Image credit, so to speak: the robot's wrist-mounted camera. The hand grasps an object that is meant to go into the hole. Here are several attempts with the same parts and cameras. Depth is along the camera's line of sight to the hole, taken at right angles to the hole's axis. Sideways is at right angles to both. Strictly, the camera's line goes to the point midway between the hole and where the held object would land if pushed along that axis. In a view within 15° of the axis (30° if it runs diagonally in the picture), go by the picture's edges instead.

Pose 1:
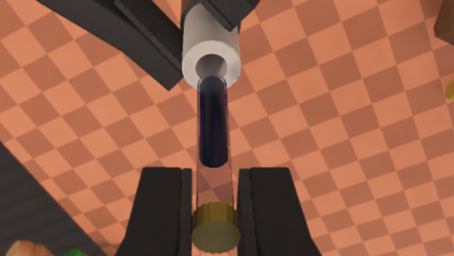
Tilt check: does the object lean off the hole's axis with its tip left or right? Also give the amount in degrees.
0°
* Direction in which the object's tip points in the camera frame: [0.03, -0.69, 0.73]
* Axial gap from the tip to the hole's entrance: 9.4 mm

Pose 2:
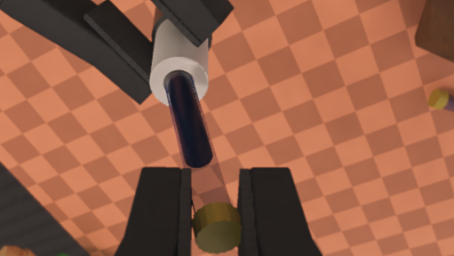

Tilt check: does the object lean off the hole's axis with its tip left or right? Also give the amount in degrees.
10° left
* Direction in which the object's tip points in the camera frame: [-0.14, -0.69, 0.71]
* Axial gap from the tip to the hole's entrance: 6.8 mm

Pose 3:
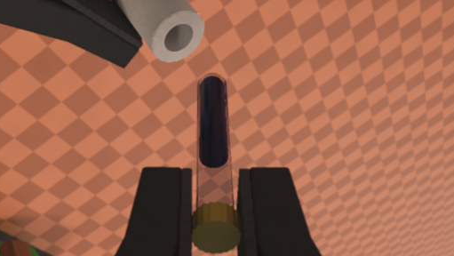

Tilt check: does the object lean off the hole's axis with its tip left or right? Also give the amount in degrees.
18° right
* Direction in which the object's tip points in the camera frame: [0.03, -0.69, 0.73]
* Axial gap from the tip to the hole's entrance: 19.2 mm

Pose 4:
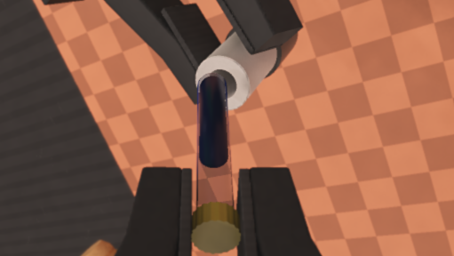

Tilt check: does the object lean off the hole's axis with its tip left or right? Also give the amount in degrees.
23° left
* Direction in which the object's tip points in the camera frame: [0.03, -0.69, 0.73]
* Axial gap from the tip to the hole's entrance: 9.0 mm

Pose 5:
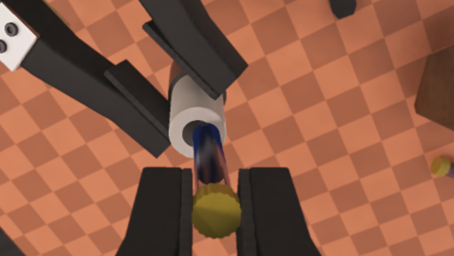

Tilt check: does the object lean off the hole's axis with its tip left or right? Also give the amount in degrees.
1° left
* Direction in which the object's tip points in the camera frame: [0.02, -0.38, 0.92]
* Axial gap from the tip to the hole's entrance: 1.0 mm

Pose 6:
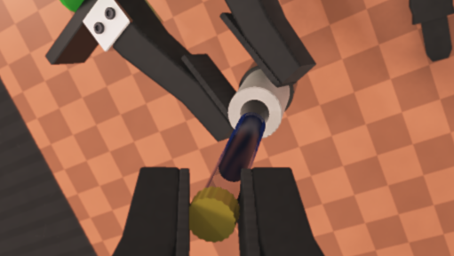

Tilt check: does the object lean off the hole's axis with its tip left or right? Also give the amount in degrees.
1° left
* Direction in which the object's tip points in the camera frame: [0.26, -0.44, 0.86]
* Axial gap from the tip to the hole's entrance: 16.8 mm
